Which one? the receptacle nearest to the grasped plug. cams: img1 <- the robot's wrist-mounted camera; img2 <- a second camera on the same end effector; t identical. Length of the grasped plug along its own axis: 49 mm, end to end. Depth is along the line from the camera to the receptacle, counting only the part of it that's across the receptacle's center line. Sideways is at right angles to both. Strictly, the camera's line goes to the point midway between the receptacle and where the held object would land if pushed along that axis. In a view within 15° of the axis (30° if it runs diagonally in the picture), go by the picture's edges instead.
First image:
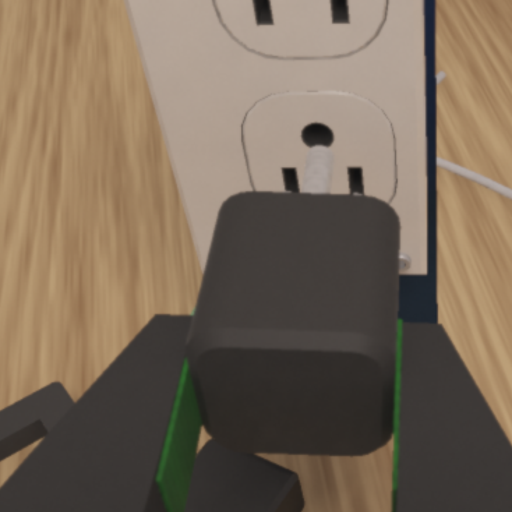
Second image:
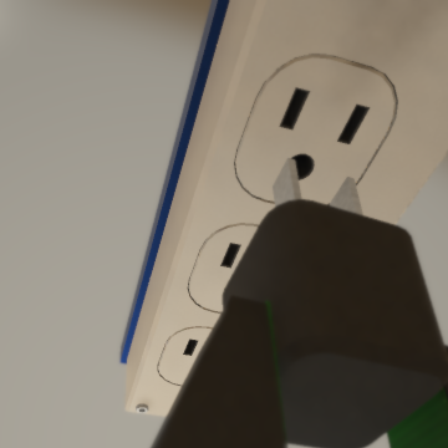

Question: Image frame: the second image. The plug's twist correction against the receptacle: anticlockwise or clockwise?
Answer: The twist correction is anticlockwise.

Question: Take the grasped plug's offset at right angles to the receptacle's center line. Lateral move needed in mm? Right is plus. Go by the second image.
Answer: 5 mm

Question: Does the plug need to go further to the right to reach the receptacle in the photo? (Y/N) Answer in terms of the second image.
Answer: Y

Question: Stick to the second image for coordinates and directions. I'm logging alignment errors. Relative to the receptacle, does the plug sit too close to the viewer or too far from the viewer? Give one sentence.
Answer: It sits too far from the viewer.

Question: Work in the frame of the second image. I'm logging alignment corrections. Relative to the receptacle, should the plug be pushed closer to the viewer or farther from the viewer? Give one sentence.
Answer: It should be pushed closer to the viewer.

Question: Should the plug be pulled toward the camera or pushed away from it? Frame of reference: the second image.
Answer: pulled
